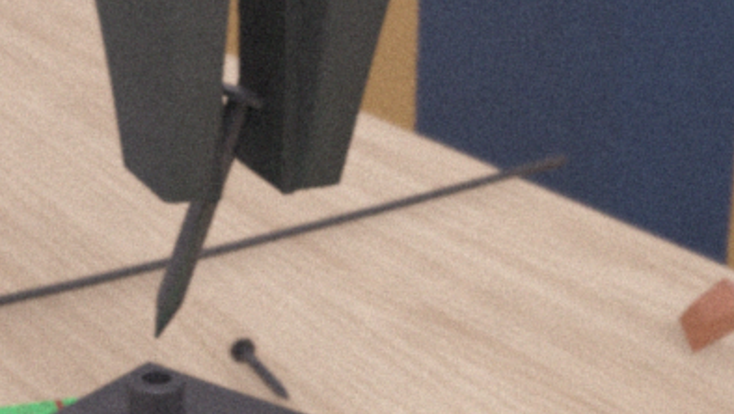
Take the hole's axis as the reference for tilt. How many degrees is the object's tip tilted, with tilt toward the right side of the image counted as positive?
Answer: -20°

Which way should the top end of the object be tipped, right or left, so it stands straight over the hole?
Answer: It should be tipped left.

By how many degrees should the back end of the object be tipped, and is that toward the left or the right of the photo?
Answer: 20°, toward the left.

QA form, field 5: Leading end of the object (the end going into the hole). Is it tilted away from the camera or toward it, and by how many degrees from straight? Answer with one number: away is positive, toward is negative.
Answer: -8°
